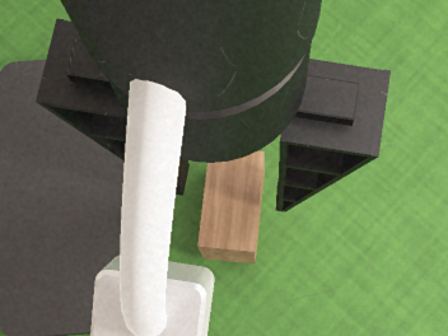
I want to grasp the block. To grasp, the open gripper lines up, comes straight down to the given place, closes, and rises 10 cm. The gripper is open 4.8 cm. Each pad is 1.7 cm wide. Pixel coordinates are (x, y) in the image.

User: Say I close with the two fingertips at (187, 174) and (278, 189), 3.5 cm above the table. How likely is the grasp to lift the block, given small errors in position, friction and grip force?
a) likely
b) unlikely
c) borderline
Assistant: c
